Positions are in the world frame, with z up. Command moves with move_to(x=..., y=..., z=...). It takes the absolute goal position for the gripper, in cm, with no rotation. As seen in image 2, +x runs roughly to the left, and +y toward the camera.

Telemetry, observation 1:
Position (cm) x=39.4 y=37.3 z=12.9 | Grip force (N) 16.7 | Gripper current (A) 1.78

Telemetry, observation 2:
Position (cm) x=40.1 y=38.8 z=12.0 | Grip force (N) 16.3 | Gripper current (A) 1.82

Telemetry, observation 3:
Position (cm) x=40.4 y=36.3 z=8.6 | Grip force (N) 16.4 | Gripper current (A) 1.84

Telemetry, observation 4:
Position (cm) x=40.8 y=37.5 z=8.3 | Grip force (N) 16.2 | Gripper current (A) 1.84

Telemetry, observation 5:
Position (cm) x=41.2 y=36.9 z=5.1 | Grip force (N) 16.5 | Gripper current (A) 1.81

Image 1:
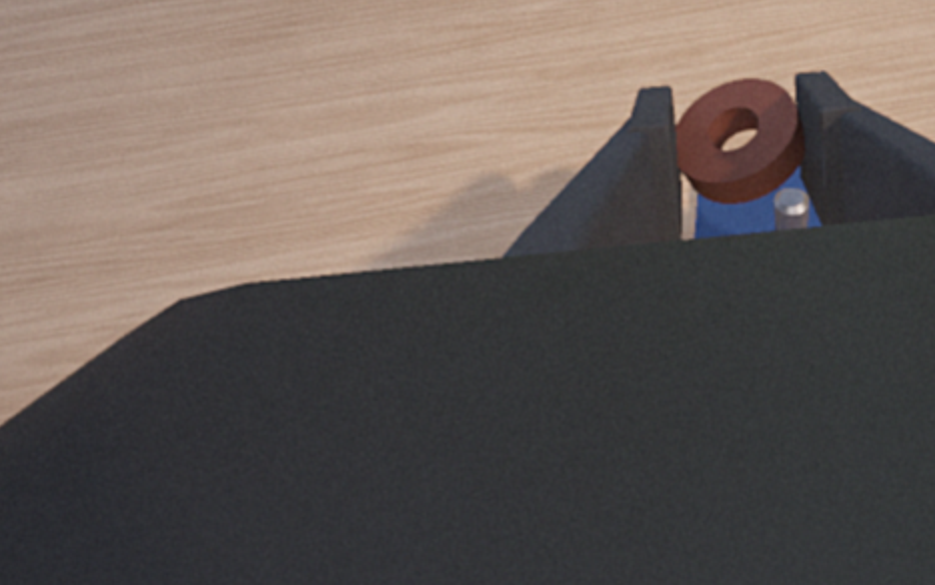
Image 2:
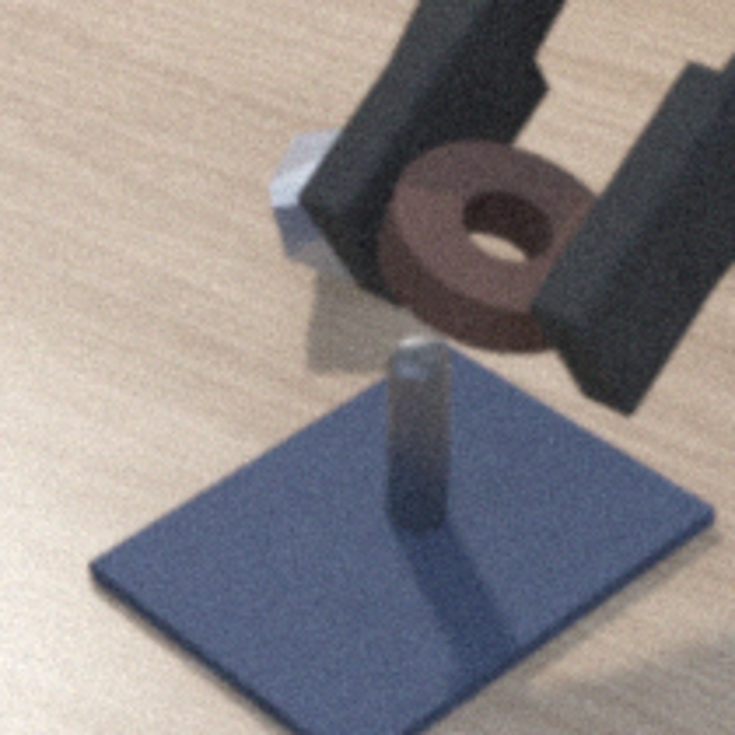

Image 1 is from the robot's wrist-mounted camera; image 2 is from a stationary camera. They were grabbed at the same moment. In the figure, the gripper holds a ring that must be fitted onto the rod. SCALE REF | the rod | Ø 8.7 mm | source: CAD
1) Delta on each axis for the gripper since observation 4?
x=0.4 y=-0.6 z=-3.2

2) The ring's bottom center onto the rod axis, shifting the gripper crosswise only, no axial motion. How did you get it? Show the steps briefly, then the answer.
Now at x=41.2 y=36.9 z=5.1
Move by x=0.9 y=-0.6 z=0.0
x: 41.2 + 0.9 = 42.1
y: 36.9 - 0.6 = 36.3
z: 5.1 + 0.0 = 5.1
Answer: move_to(x=42.1, y=36.3, z=5.1)

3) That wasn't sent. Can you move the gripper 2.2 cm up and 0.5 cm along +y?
move_to(x=41.2, y=37.4, z=7.3)
